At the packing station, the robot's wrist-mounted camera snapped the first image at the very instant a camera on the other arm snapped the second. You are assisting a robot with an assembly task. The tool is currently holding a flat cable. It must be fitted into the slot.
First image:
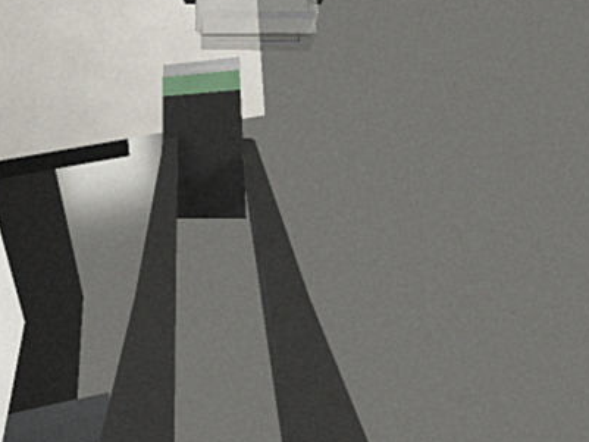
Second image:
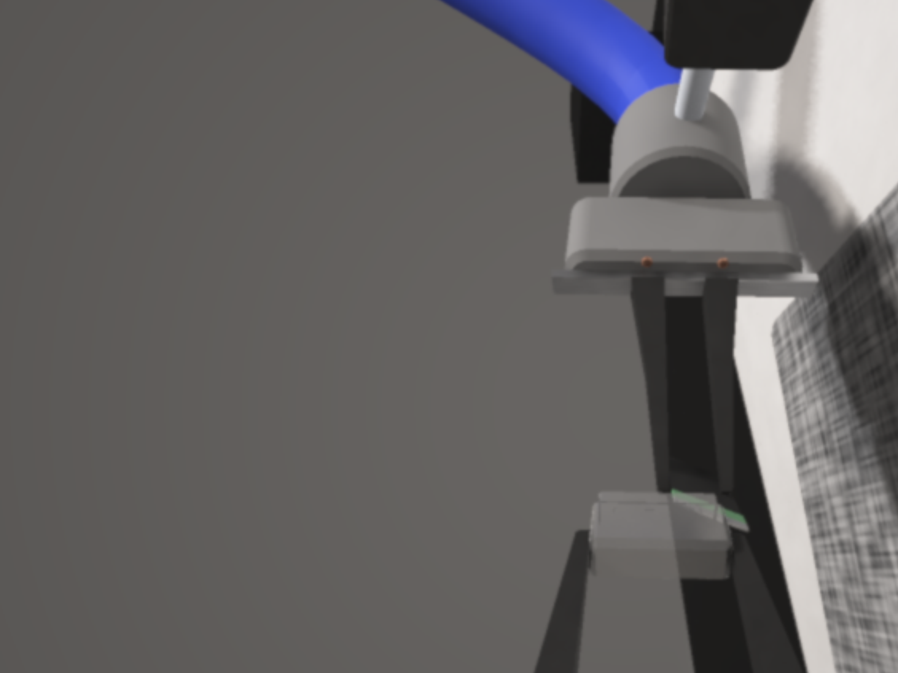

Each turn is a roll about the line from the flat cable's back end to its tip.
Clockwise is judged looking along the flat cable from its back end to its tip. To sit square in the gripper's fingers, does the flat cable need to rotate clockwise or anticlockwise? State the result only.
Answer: Clockwise
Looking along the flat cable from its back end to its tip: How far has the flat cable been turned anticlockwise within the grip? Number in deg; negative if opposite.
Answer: +21
